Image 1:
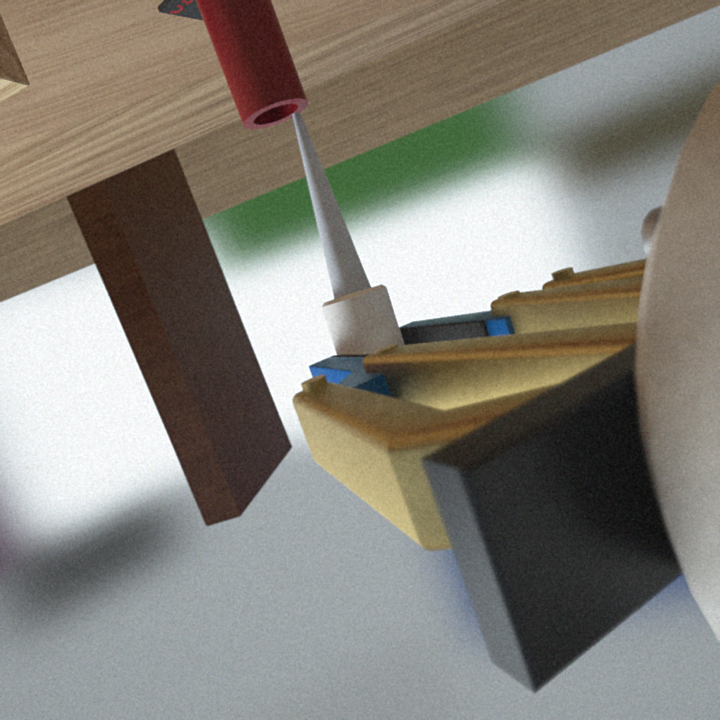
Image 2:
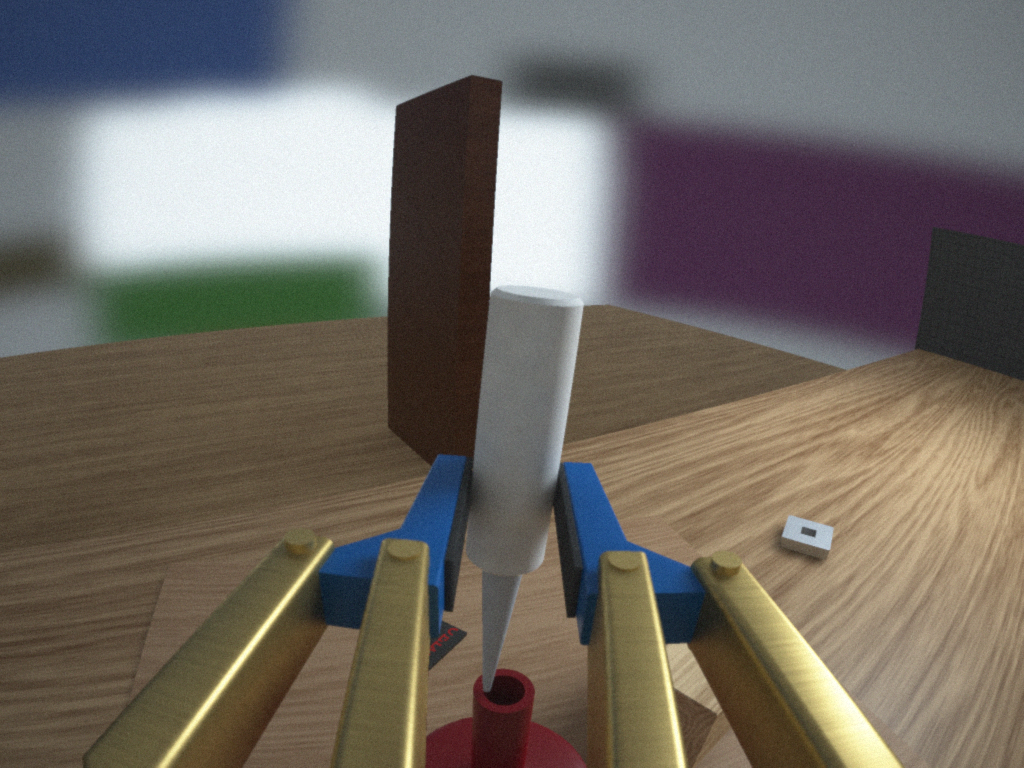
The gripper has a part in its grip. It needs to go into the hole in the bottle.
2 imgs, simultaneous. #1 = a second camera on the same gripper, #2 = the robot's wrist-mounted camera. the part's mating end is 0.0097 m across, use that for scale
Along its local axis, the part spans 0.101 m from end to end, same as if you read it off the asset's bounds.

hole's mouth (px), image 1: [275, 114]
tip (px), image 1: [296, 113]
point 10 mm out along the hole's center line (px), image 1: [291, 155]
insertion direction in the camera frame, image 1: [-0.35, -0.93, -0.13]
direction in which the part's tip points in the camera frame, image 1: [-0.30, -0.95, -0.11]
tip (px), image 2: [486, 689]
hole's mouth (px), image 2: [504, 690]
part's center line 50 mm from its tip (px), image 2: [507, 534]
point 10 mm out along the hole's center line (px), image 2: [506, 665]
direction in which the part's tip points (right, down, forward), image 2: [-0.11, 0.95, 0.29]
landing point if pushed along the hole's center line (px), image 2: [486, 692]
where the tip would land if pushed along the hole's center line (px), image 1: [294, 108]
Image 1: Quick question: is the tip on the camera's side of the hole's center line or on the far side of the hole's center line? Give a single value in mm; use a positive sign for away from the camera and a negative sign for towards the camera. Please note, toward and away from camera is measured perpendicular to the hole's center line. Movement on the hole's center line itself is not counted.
0.9
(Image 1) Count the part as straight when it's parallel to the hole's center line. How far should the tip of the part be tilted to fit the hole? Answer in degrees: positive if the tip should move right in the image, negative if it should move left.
-3°
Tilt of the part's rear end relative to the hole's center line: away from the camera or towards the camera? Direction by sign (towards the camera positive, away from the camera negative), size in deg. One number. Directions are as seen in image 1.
1
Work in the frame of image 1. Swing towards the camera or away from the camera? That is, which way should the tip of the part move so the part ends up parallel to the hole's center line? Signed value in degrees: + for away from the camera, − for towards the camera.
-1
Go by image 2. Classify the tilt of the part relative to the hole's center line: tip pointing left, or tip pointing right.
left
